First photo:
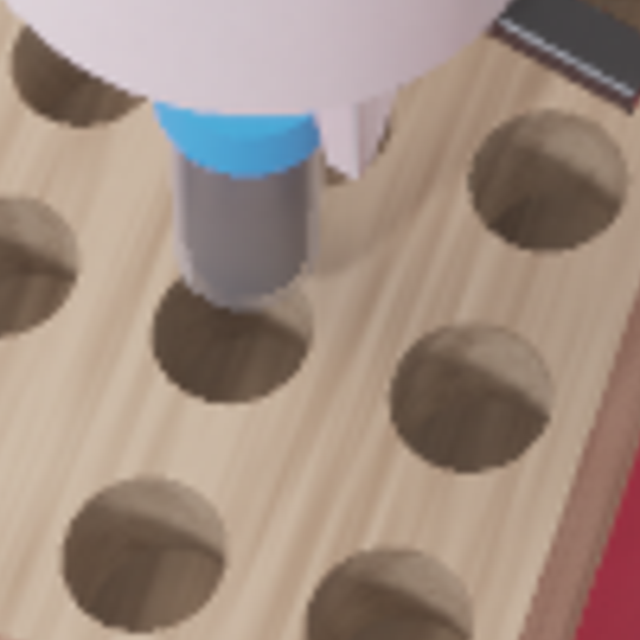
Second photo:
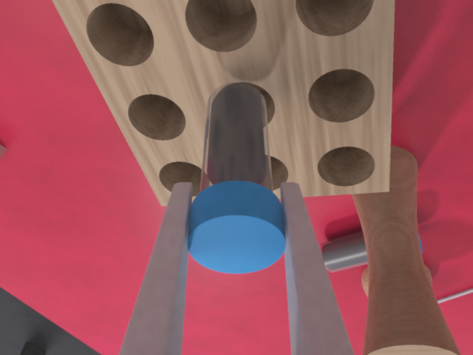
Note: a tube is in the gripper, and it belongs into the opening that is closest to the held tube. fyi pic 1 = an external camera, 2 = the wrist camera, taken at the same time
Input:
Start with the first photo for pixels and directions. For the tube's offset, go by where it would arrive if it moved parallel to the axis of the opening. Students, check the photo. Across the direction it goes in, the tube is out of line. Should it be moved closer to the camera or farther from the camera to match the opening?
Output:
Closer
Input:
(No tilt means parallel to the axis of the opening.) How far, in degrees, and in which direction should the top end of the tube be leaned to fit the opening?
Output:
6° to the left
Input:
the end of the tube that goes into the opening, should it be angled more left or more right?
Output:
right
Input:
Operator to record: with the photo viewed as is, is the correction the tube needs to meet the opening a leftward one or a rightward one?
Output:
Leftward
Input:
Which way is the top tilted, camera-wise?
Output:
Toward the camera.
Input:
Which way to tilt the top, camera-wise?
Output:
Away from the camera.
